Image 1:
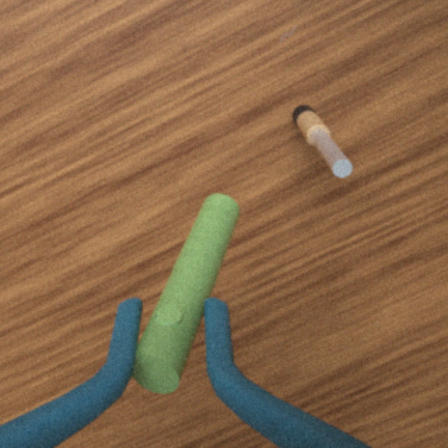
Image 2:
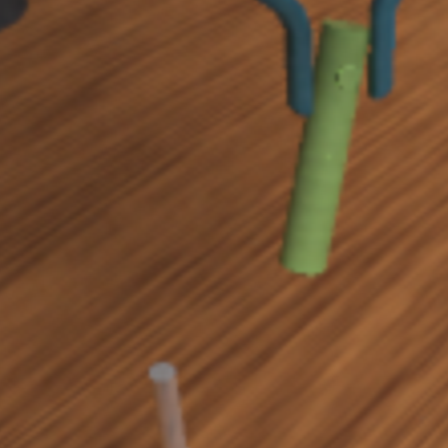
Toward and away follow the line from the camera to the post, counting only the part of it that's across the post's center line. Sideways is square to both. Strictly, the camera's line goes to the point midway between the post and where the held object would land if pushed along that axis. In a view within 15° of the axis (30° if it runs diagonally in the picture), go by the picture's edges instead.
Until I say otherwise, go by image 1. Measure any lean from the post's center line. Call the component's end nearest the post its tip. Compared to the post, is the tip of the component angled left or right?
Right.
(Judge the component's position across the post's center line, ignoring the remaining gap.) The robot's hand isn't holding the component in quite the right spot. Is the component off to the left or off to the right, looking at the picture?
It's off to the left.
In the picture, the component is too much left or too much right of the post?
Too much left
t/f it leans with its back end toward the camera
false
